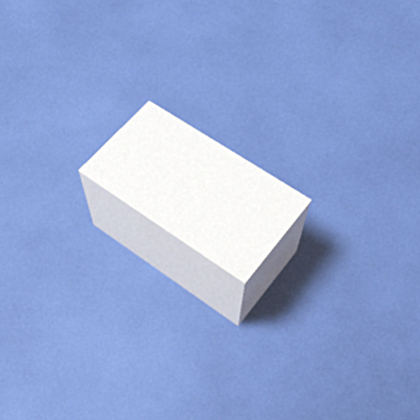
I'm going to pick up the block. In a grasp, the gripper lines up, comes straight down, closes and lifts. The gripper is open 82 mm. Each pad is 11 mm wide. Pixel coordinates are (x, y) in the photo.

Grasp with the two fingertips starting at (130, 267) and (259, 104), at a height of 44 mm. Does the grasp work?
No
